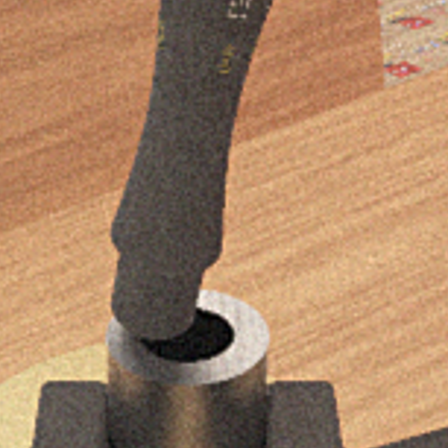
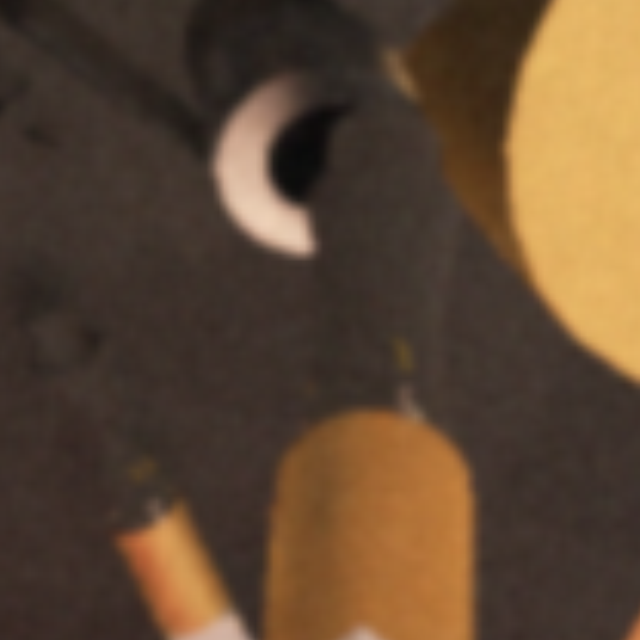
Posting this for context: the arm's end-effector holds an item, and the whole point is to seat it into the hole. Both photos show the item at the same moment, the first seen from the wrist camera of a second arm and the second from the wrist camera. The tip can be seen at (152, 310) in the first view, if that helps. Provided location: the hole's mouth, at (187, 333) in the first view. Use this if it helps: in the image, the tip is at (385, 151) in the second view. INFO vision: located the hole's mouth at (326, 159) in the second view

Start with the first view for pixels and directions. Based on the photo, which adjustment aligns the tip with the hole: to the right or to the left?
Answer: Right

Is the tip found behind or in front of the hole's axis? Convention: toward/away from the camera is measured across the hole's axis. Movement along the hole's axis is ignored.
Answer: Behind

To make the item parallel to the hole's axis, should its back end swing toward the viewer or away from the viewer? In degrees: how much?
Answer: 8° away

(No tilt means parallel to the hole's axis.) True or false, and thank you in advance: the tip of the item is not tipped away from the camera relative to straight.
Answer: False
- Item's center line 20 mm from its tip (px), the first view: (181, 165)
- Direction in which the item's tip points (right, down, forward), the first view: [-0.17, 0.86, 0.48]
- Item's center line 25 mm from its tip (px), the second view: (379, 321)
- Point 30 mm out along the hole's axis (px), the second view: (399, 358)
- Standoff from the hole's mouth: 1.1 mm
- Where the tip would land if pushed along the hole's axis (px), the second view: (382, 145)
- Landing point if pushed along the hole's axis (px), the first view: (152, 318)

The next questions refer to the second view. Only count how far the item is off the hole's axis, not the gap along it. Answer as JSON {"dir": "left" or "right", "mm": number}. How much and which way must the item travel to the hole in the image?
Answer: {"dir": "left", "mm": 4.8}

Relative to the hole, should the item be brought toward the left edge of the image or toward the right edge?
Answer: It should be brought toward the left edge.
